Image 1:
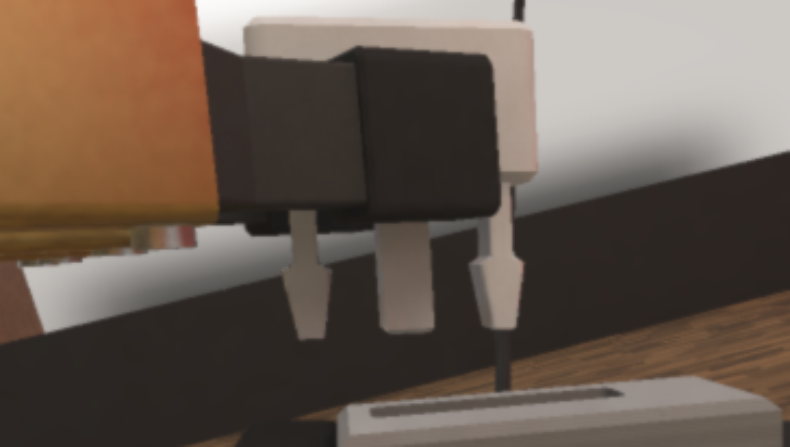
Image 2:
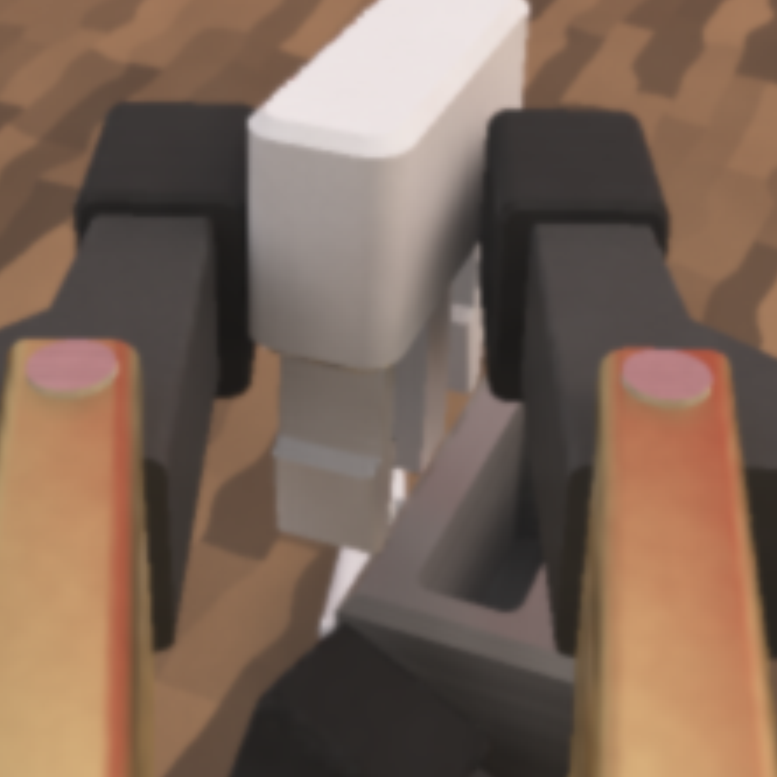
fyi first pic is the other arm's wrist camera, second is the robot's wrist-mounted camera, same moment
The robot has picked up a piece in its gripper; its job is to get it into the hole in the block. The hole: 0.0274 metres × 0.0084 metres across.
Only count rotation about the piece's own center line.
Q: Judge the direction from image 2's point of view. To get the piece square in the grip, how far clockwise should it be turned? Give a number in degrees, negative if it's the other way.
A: -20

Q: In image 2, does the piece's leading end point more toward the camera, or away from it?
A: away

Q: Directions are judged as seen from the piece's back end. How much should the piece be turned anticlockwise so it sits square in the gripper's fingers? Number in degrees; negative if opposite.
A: 20

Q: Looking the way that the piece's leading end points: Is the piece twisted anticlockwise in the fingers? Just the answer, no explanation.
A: no
